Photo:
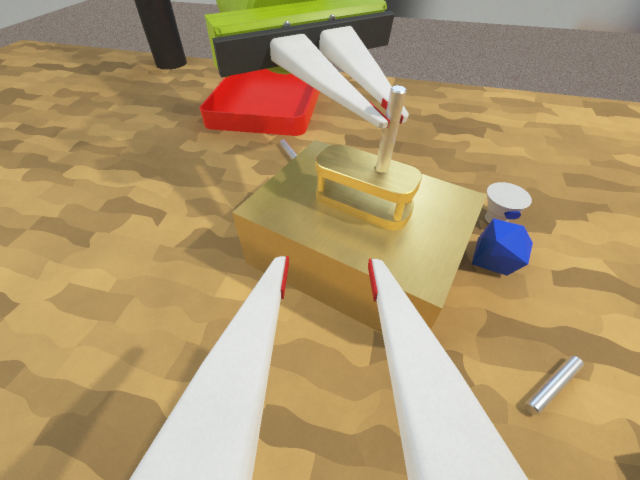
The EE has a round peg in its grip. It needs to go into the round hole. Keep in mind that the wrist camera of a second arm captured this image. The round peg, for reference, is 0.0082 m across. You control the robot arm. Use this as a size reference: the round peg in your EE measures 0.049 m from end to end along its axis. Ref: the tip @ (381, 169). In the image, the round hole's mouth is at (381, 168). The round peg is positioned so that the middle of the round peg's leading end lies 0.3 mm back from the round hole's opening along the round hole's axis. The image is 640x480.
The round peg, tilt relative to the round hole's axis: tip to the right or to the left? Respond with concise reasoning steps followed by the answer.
Tip at (381, 169)
30 mm back along its center line: (391, 124)
If it were straight, that would be at (389, 124)
The difference has a component of 2.1 px to the right
At about 1.84 px/mm, that's 2.1 / 1.84 = 1.1 mm
Its tail end leans asin(1.1 / 30) = 2° that way, so its tip points to the left
=> Left
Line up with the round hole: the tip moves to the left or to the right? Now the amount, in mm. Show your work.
Tip at (381, 169), round hole at (381, 168)
Gap along the axis ≈ 0.3 mm
Pushed straight in, it lands at (381, 170)
Its miss has a component of 0.6 px to the right
Scale that way ≈ 1.63 px/mm
Offset = 0.6 / 1.63 = 0.4 mm
=> Left, 0.4 mm
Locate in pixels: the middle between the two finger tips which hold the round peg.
(395, 122)
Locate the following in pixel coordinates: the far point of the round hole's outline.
(381, 164)
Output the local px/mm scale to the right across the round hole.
1.6
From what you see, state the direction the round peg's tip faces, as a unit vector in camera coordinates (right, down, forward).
[-0.04, 0.68, 0.73]
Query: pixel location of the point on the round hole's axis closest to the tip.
(381, 168)
